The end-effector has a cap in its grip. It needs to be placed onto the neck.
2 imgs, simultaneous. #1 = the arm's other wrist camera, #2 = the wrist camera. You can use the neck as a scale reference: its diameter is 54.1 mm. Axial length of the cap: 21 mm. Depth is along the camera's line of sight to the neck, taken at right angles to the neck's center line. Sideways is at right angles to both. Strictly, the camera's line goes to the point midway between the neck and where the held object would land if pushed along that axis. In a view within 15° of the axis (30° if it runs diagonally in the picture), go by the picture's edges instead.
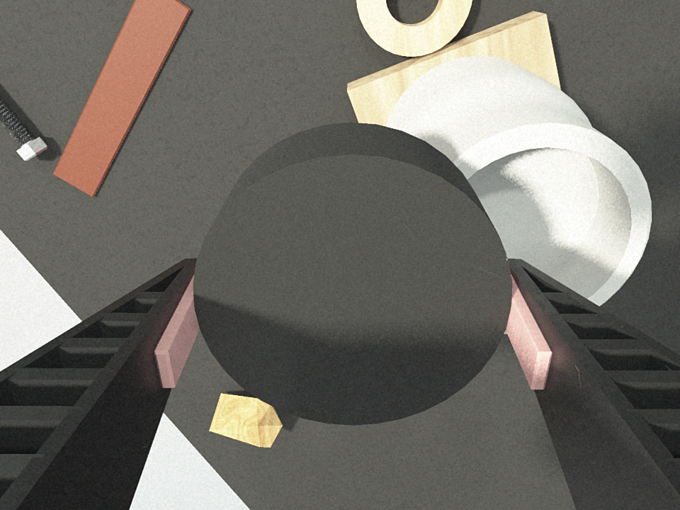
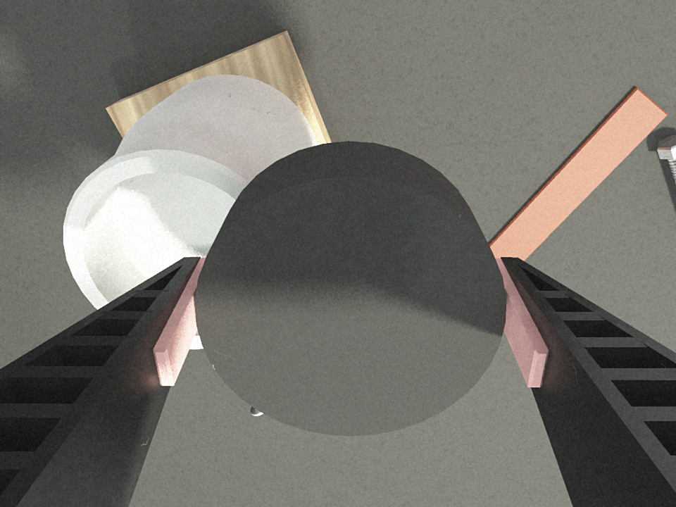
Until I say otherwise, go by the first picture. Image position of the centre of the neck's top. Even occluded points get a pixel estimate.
(531, 241)

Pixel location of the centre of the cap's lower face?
(351, 255)

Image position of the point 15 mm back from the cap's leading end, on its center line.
(351, 290)

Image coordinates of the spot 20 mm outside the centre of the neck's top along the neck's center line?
(561, 286)

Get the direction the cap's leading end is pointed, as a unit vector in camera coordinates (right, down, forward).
[0.01, -0.46, 0.89]

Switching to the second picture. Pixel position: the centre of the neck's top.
(176, 260)

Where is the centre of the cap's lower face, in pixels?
(349, 268)

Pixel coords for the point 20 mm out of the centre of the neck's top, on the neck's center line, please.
(148, 307)

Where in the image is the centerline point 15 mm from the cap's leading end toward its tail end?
(349, 305)

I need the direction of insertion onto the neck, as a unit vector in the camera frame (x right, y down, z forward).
[0.01, -0.46, 0.89]

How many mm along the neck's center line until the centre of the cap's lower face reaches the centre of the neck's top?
5.2 mm

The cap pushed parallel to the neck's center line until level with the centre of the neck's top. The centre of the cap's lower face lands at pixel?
(349, 258)

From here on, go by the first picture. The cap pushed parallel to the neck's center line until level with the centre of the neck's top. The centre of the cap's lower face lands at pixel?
(351, 244)

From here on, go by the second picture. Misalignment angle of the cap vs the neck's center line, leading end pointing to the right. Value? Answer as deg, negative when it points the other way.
0

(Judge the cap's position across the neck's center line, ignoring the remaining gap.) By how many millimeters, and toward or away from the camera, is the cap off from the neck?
14.1 mm toward the camera.
